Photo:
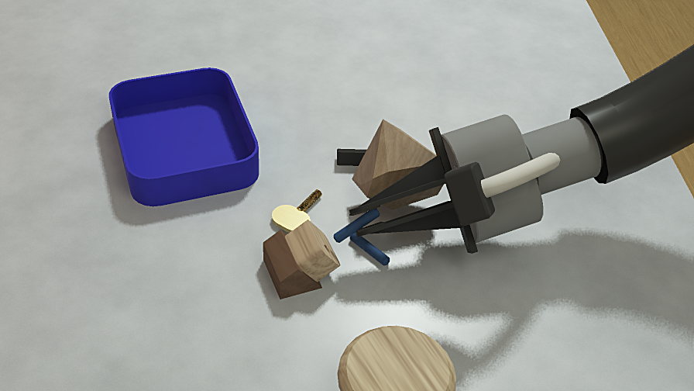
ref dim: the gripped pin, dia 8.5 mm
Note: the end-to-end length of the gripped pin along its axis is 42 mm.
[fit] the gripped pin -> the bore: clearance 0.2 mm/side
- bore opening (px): (327, 249)
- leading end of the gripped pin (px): (335, 239)
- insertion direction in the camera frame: [-0.80, 0.58, 0.14]
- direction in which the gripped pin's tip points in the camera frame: [-0.82, 0.56, 0.14]
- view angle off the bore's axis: 79°
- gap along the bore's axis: 8.6 mm
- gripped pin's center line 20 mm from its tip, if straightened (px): (354, 225)
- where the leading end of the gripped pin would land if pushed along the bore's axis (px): (326, 245)
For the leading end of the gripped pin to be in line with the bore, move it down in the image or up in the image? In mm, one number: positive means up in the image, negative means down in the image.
-2.7
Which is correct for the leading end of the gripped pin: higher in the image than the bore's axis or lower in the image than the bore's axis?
higher
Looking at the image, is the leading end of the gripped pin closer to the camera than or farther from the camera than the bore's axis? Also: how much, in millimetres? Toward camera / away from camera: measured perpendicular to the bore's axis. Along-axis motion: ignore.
Hard to tell from this view: probably between 6.0 mm closer and 11.0 mm farther. I'd look again from closer, or from another side.
